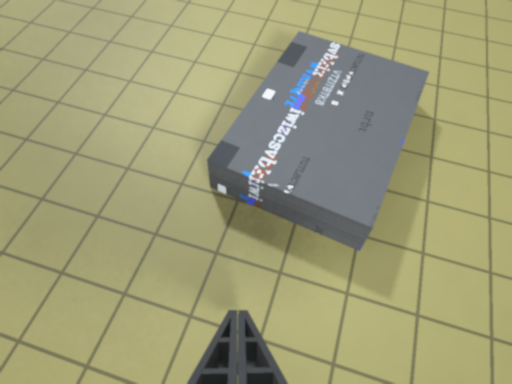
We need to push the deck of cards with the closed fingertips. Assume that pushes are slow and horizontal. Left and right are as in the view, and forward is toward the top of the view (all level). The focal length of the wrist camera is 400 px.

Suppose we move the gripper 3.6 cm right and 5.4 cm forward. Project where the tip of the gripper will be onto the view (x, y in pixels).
[331, 184]

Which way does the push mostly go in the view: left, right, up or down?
up

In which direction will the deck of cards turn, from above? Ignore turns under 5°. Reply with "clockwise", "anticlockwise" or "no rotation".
anticlockwise
